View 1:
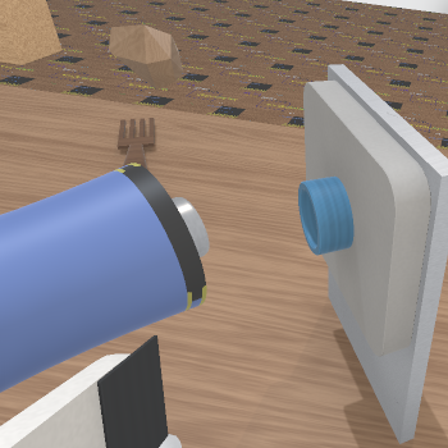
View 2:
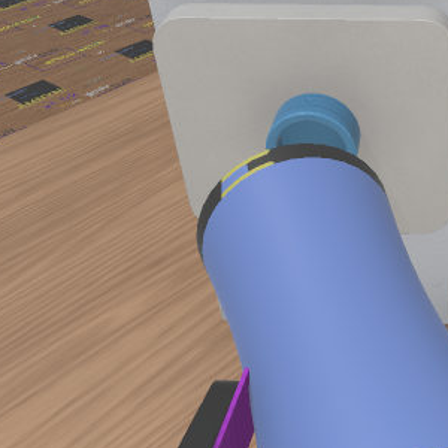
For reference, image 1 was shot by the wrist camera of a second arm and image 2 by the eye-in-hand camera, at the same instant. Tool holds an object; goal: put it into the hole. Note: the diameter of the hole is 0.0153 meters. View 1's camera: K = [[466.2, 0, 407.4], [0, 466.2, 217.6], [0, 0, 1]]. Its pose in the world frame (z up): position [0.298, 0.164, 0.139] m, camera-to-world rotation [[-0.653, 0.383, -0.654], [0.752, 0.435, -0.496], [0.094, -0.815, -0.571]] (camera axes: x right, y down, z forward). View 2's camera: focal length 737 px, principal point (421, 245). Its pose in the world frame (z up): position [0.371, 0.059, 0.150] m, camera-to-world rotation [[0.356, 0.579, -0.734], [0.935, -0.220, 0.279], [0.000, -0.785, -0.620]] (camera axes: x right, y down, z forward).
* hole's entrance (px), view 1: (308, 218)
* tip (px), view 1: (192, 225)
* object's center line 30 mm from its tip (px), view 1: (39, 287)
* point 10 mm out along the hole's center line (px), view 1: (269, 226)
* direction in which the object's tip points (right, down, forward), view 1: [0.66, -0.37, 0.65]
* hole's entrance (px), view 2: (311, 153)
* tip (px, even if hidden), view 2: (289, 209)
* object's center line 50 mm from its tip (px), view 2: (369, 415)
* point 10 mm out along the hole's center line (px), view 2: (303, 179)
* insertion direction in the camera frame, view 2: [0.03, -0.62, 0.78]
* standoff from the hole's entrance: 27.1 mm
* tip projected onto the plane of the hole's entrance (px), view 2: (311, 134)
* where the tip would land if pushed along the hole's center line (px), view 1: (308, 204)
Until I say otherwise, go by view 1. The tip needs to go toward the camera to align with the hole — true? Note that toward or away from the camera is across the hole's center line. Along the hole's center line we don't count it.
no
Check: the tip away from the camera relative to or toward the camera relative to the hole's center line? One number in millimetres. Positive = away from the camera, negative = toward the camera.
-3.0
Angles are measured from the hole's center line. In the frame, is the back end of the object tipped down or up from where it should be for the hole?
down
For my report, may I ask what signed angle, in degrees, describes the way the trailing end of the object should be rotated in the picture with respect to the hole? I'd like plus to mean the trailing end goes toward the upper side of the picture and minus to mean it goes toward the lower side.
+12°
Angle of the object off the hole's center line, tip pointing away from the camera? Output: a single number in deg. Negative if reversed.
18
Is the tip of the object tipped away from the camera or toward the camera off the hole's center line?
away
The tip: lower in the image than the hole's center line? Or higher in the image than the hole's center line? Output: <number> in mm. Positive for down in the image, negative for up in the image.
-3.5
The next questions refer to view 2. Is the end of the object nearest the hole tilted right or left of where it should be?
left
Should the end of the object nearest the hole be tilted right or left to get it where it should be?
right
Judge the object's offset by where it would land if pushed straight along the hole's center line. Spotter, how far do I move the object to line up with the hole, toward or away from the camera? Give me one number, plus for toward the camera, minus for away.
-4.5 mm
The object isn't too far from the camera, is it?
No, it isn't.
